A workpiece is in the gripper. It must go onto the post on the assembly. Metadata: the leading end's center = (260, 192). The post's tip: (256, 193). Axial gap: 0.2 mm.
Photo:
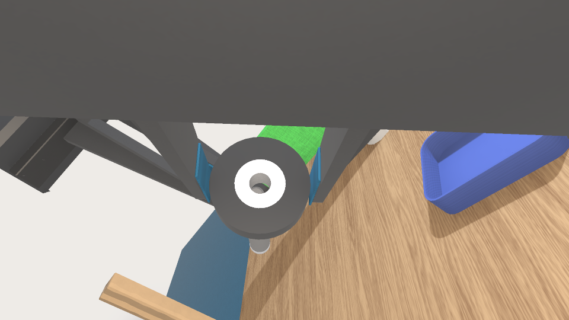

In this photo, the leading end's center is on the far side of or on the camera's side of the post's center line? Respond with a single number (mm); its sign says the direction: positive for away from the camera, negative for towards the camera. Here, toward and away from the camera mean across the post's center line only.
0.4
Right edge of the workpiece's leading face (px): (307, 189)
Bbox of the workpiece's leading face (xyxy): [213, 149, 306, 239]
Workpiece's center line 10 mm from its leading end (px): (260, 186)
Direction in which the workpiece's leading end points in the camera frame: [-0.05, 0.35, 0.93]
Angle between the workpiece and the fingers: 0°
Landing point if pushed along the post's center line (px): (260, 192)
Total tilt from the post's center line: 0°
